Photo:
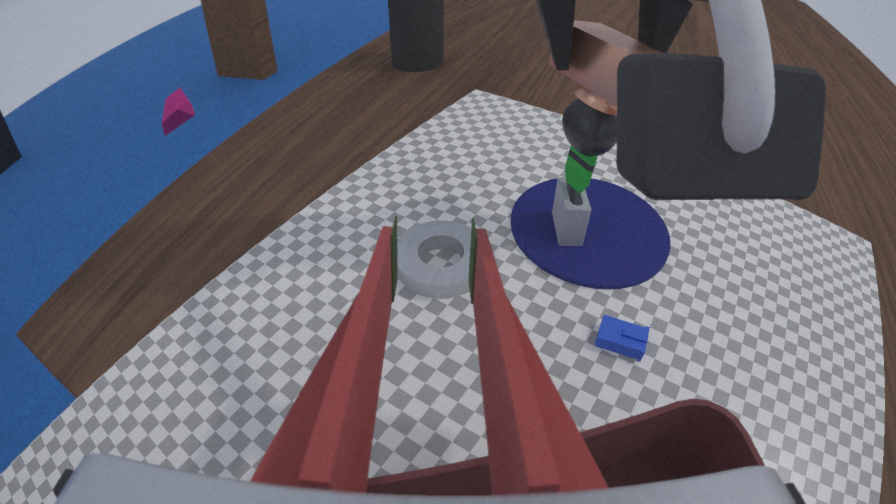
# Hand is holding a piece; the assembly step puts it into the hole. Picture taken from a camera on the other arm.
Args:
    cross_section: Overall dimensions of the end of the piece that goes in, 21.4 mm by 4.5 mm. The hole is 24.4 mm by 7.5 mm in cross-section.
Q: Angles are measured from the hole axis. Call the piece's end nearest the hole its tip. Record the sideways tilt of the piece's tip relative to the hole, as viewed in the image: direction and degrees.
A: Left, 5°
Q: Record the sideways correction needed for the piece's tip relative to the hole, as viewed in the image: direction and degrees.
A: Right, 5°
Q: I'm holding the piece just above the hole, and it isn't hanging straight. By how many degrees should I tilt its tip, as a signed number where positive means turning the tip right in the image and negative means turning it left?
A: 5°
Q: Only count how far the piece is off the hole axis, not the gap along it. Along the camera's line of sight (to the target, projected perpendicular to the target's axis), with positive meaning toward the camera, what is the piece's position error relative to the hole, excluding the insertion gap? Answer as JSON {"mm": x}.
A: {"mm": -2.7}
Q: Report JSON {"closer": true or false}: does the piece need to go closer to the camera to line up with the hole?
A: {"closer": true}
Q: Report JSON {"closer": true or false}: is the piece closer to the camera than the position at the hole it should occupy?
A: {"closer": false}
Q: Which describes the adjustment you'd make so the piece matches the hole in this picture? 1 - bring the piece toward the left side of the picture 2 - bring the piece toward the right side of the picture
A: 2
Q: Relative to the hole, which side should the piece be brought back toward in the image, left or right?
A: Right
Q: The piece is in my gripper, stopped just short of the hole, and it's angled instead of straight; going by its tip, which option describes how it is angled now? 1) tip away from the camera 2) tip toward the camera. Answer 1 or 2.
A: 2
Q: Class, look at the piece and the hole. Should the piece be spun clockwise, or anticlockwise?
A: clockwise
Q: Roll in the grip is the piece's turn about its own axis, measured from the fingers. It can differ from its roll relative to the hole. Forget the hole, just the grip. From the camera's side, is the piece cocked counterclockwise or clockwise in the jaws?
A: counterclockwise
